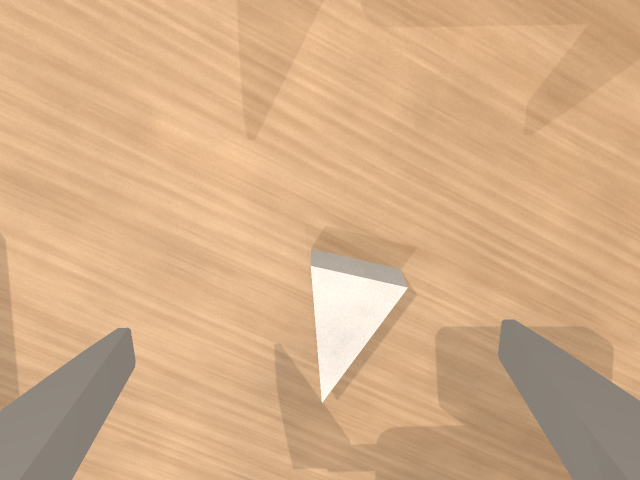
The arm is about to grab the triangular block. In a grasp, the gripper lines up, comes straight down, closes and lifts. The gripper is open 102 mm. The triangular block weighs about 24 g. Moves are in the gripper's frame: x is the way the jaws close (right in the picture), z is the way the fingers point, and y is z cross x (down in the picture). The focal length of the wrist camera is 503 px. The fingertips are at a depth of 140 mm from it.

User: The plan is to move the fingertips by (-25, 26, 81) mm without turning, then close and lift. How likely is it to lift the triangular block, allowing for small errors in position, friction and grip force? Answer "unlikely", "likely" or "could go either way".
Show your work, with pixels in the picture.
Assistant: Open fingertips: (146, 301) and (374, 296)
Their height above the table: 6 mm
Way in: a finger hits the triangular block at (382, 300).
Answer: unlikely
